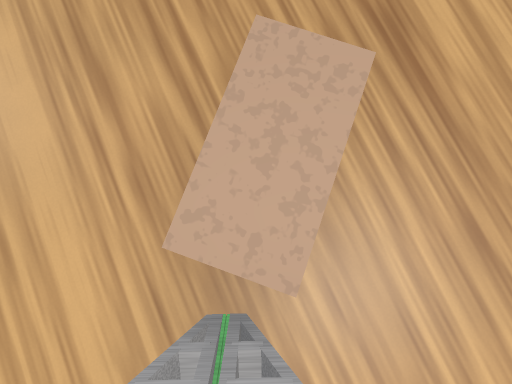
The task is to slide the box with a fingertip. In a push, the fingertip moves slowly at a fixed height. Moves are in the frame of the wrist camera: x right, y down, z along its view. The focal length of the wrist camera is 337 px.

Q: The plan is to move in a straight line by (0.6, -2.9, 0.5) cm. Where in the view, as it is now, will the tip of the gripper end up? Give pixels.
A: (245, 236)

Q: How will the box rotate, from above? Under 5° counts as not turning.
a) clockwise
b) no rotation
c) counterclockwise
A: b

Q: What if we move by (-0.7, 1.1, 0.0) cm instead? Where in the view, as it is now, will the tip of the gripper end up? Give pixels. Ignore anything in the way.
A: (204, 365)

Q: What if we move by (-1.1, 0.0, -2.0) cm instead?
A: (178, 362)
